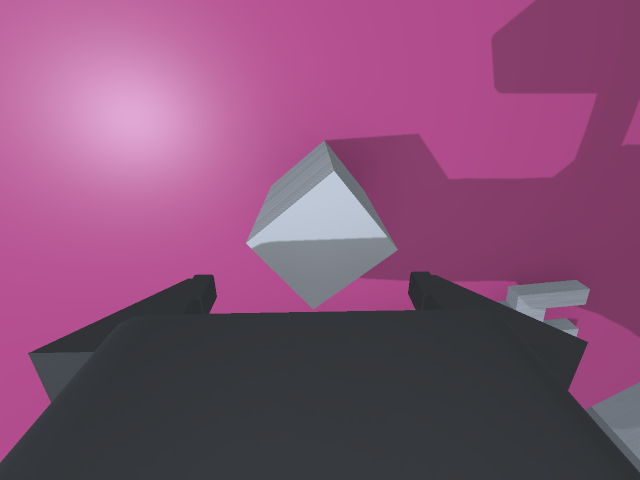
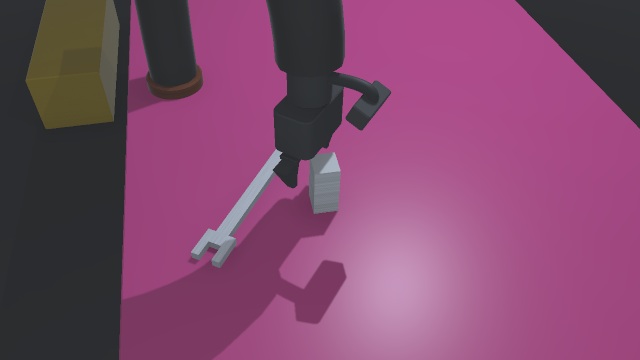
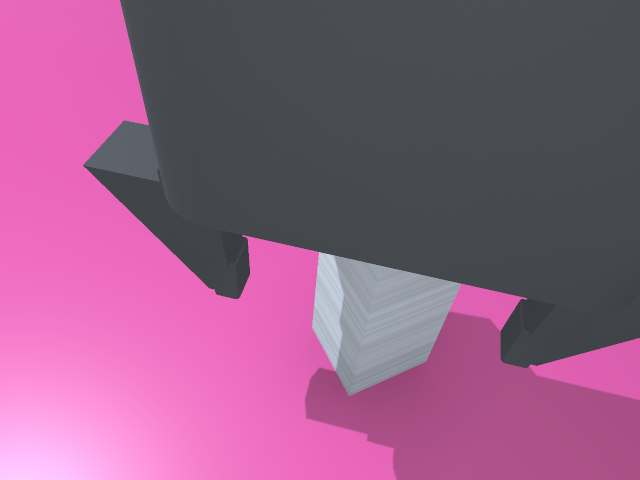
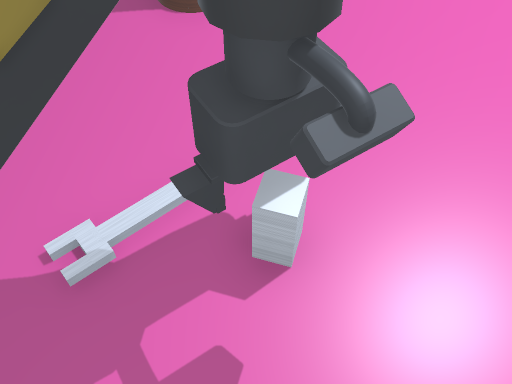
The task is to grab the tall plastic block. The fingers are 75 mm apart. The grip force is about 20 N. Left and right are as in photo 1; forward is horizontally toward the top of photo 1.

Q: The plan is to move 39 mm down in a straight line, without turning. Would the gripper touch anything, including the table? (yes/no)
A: yes
